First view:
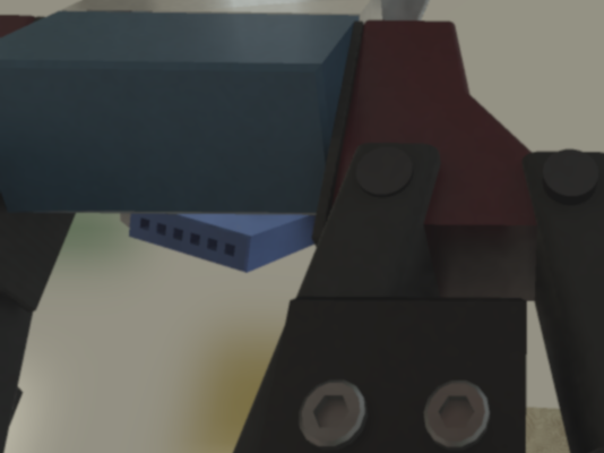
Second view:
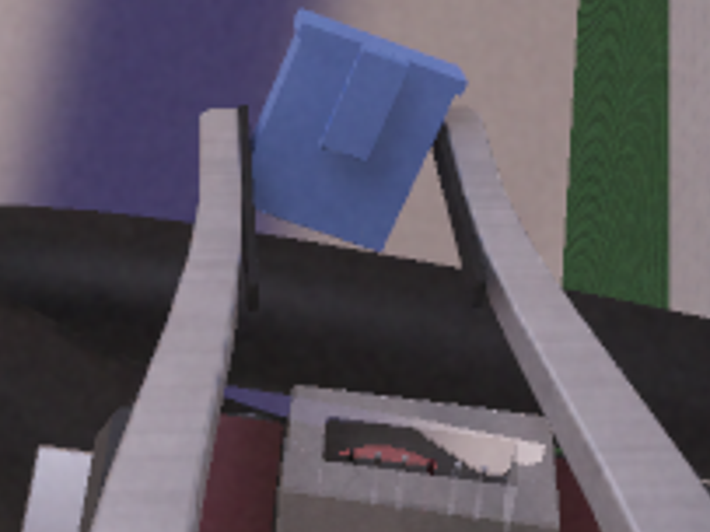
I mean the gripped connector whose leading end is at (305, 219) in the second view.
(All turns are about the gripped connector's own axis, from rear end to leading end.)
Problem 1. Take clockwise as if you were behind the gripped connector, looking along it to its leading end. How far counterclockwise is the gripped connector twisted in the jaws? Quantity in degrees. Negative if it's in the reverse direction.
-1
